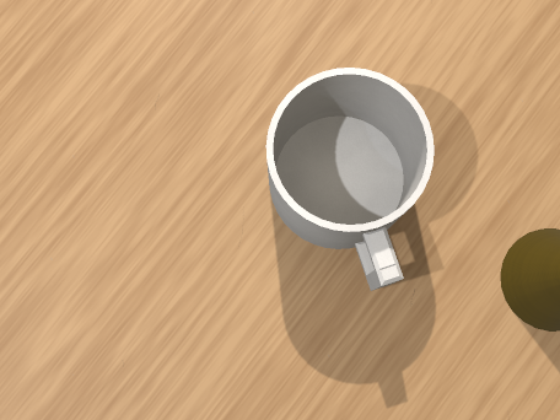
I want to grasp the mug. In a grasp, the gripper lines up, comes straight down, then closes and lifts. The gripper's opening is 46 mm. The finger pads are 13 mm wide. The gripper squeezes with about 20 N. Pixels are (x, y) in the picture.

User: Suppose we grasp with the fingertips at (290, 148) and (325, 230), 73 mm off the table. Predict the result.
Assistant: A finger hits the mug on the way in.
